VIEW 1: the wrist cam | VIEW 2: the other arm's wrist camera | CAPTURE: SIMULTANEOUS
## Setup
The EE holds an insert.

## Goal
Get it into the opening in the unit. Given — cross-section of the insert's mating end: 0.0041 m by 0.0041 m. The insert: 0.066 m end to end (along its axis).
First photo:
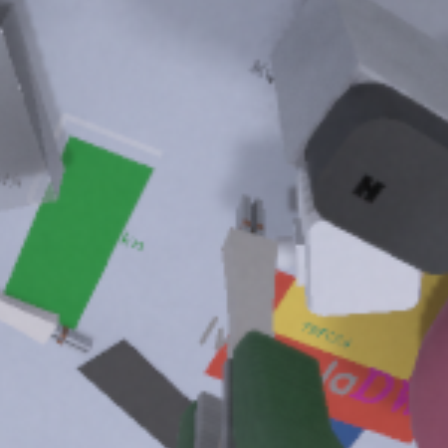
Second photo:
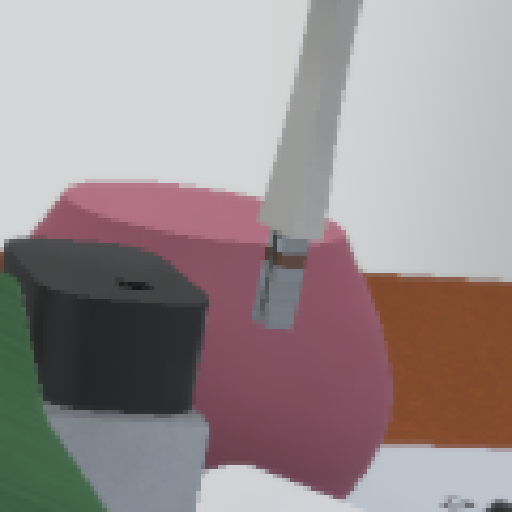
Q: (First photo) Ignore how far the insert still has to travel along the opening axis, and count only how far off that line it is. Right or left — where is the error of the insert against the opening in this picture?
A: Left

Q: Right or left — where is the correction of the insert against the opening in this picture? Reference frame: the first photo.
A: Right

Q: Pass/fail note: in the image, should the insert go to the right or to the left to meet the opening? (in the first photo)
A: To the right

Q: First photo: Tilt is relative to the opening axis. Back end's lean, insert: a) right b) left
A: b
